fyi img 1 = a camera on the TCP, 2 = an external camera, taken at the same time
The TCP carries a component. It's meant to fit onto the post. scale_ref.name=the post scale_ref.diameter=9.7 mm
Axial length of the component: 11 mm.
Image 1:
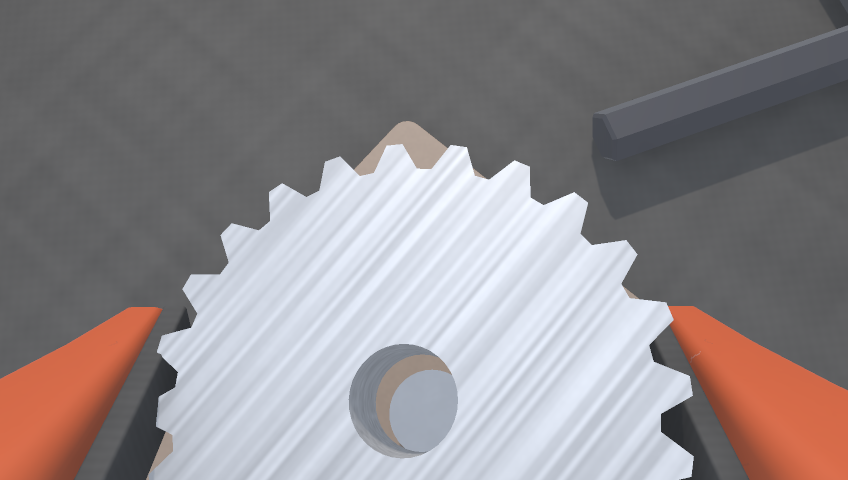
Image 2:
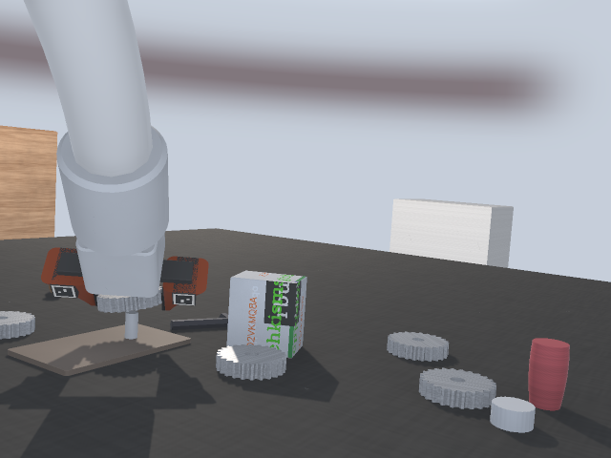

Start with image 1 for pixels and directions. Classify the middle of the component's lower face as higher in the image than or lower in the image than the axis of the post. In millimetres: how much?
Higher, 1.1 mm

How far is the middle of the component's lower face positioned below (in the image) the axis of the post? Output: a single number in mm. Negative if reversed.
-1.1

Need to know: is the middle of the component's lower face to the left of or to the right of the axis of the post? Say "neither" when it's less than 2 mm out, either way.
neither

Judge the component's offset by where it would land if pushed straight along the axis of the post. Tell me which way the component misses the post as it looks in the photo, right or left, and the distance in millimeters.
Left, 1.1 millimeters

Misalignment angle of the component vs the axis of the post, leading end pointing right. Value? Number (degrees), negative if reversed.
8

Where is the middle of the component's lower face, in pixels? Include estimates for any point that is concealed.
[421, 402]

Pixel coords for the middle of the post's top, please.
[432, 413]

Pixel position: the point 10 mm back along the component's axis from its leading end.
[404, 400]

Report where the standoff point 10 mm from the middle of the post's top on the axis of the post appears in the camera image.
[431, 413]

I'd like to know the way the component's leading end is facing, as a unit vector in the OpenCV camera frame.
[0.16, 0.26, 0.95]

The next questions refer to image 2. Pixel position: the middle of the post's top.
[132, 312]

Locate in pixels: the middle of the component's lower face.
[131, 305]

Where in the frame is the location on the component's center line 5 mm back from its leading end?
[130, 298]

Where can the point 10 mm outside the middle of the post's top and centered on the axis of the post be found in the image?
[132, 299]

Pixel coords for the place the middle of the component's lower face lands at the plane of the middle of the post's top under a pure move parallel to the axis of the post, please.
[130, 312]

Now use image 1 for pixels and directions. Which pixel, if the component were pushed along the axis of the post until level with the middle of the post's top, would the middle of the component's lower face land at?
[422, 403]
